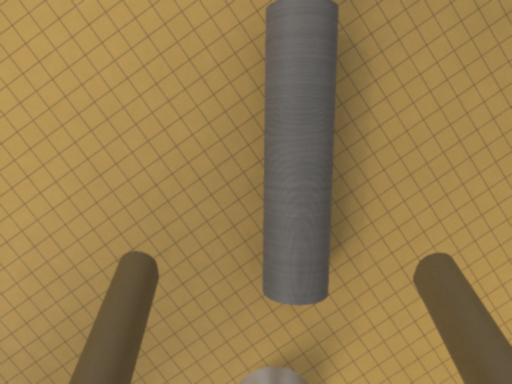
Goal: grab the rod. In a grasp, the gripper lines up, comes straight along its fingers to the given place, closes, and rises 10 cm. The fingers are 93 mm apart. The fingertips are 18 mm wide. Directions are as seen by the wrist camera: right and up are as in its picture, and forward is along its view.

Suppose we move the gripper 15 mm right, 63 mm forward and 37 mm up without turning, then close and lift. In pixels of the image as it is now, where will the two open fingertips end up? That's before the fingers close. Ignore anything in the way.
(218, 175) and (393, 176)

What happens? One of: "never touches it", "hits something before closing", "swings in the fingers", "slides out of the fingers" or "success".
slides out of the fingers
